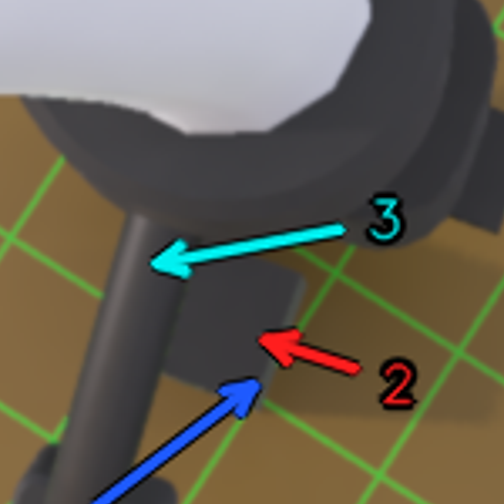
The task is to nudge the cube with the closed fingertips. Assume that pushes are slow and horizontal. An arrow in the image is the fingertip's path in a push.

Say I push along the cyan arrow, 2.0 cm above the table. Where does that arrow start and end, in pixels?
From [339, 229] to [157, 263]

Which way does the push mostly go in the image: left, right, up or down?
left

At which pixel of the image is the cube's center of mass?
[215, 320]

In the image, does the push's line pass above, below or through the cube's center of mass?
Above it

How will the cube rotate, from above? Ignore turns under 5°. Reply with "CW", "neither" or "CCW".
CCW
